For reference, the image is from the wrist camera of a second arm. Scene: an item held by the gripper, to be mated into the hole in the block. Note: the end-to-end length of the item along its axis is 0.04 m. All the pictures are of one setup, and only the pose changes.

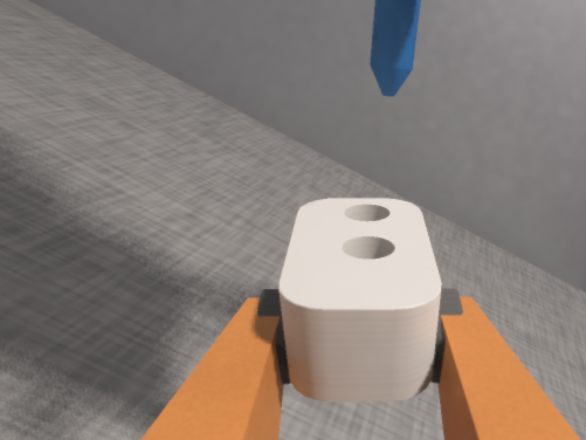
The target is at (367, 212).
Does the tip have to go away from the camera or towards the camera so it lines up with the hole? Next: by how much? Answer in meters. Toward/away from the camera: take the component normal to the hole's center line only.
0.0030 m towards
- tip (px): (388, 95)
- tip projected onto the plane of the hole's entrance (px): (385, 207)
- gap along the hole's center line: 0.0203 m

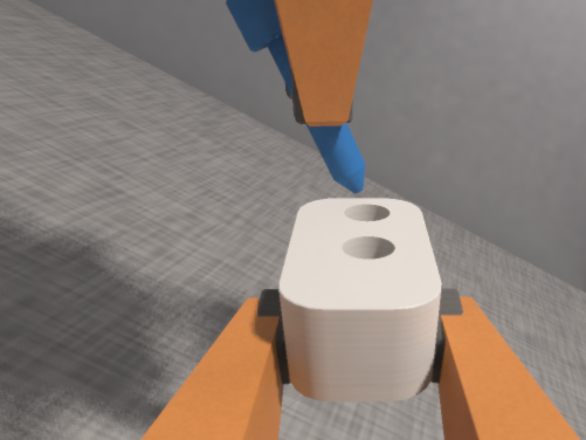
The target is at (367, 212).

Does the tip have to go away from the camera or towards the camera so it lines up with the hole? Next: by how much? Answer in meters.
0.0107 m towards
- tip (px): (358, 191)
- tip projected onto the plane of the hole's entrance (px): (358, 194)
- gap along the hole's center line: 0.0006 m
